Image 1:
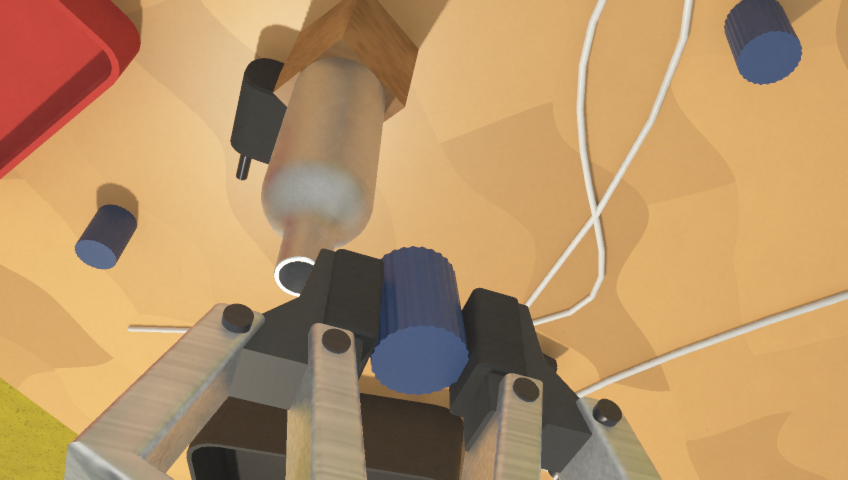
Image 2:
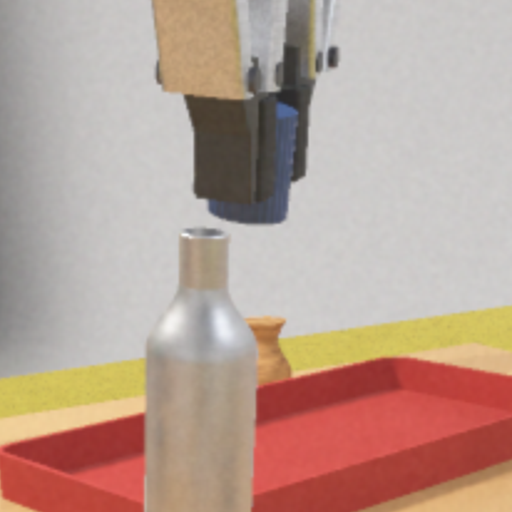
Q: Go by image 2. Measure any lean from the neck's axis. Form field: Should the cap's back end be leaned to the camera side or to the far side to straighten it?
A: The back end should be leaned 5° to the far side.
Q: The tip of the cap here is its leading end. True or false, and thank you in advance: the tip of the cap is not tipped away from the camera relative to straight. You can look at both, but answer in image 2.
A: False
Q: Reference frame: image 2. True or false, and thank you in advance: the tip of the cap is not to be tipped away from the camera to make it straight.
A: True
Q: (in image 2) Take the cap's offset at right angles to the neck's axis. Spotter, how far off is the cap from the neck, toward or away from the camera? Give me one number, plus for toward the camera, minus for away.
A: +23.7 mm
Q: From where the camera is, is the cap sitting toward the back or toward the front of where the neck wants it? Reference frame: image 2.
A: front
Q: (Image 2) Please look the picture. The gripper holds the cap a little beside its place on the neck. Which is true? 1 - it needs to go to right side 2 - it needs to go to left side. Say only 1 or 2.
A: 2
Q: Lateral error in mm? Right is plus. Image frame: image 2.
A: 9.3 mm
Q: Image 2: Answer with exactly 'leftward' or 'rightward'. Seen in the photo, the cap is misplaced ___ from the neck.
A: rightward
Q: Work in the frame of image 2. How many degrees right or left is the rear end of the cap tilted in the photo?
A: 3° right.
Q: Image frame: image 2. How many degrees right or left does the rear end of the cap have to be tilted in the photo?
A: 3° left.
